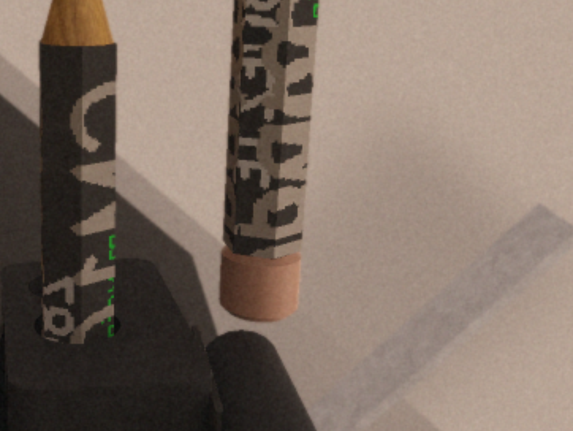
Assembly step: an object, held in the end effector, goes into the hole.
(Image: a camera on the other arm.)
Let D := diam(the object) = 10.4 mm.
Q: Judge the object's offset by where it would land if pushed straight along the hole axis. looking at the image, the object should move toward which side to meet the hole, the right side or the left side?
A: the left side
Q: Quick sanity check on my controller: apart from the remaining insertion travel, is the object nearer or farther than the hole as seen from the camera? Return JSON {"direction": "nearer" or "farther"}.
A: {"direction": "nearer"}
